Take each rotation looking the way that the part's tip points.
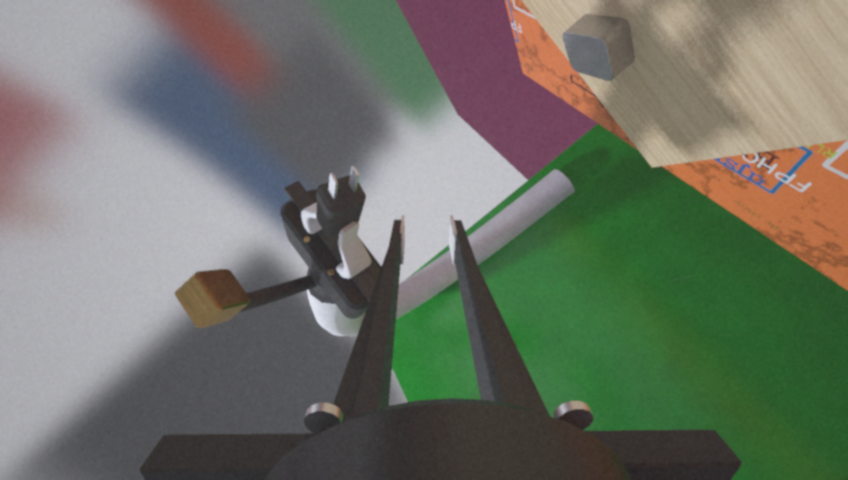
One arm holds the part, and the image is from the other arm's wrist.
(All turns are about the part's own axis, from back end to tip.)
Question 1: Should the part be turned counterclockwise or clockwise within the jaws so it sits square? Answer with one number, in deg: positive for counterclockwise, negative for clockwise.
-8
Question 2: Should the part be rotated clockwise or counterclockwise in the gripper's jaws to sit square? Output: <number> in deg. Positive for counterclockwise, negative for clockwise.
-8
